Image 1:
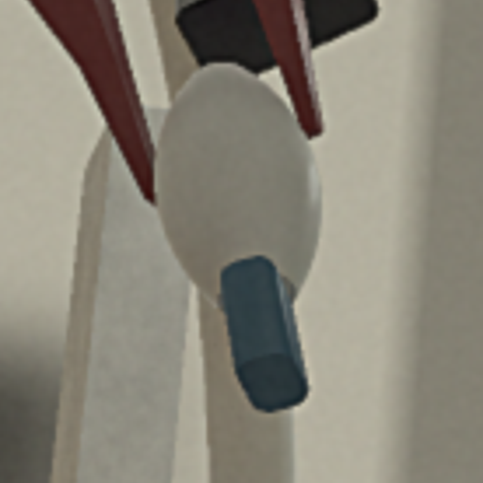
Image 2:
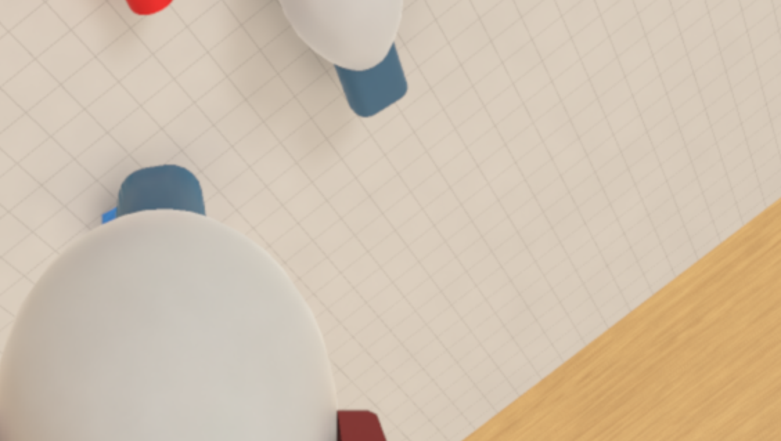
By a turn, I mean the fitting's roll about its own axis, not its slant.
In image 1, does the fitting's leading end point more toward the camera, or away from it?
toward

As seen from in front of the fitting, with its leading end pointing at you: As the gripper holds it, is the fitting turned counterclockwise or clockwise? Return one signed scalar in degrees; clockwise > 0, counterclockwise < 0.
8

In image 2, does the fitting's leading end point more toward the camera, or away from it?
away

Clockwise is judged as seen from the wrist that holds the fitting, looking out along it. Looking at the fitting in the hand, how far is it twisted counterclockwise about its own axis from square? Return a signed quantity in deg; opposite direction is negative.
8

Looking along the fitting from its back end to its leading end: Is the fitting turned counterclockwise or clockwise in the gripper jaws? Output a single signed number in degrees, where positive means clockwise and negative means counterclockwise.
-8
